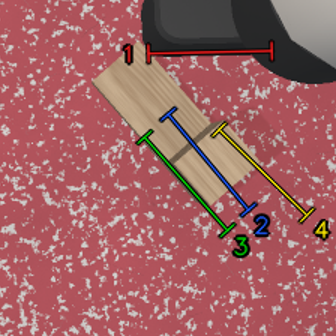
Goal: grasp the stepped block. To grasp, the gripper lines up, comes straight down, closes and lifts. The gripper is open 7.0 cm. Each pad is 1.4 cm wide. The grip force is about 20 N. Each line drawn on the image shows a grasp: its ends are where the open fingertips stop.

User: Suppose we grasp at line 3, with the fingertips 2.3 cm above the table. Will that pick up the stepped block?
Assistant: Yes.
